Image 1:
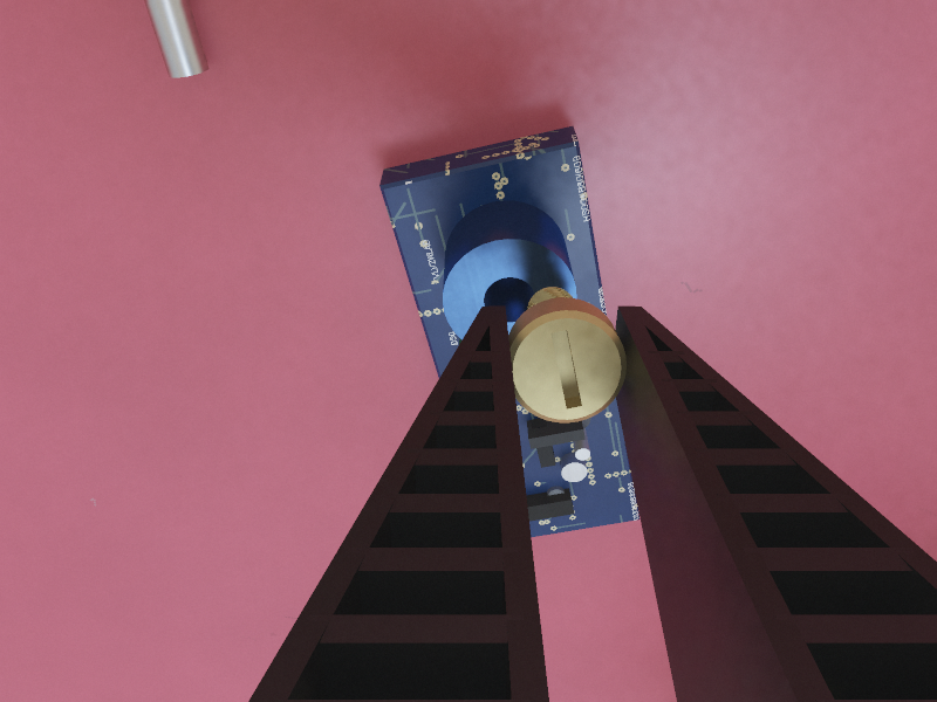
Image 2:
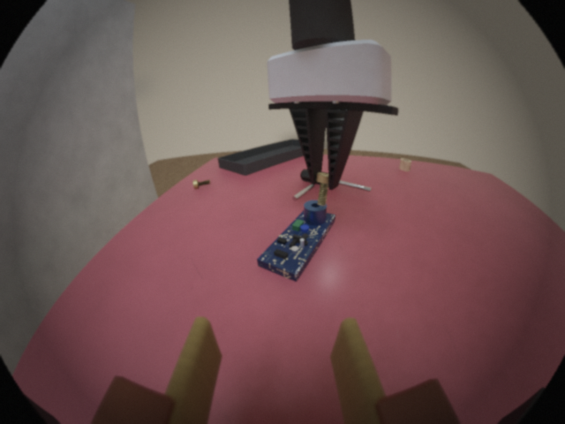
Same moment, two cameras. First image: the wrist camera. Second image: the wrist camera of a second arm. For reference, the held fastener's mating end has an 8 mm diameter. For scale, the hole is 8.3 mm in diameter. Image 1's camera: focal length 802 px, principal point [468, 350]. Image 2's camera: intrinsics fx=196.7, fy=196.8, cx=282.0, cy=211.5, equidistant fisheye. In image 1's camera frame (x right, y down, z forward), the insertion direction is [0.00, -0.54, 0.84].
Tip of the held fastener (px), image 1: [551, 309]
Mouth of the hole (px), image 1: [509, 300]
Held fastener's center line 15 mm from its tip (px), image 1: [558, 339]
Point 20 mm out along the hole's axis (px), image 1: [515, 369]
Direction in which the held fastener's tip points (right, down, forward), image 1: [0.03, -0.32, 0.95]
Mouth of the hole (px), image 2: [315, 205]
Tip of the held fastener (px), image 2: [321, 204]
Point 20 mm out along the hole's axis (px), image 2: [316, 185]
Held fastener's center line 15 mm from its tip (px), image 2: [323, 188]
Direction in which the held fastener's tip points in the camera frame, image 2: [-0.10, 0.94, 0.33]
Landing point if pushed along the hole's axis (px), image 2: [321, 207]
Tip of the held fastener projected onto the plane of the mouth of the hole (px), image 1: [549, 300]
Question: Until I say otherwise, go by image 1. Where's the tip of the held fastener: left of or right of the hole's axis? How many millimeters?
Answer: Right, 6 mm
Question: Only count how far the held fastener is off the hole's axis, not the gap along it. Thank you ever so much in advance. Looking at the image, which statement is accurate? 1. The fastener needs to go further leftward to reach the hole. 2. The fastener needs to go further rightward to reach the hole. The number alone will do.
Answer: 1
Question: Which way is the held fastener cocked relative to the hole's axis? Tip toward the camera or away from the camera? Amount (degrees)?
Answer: Away, 14 degrees
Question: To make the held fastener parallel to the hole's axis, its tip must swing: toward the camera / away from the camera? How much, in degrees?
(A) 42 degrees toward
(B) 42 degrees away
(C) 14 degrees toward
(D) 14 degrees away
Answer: C
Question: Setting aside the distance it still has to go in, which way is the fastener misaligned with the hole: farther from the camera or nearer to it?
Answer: Farther
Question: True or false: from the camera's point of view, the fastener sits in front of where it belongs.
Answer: False
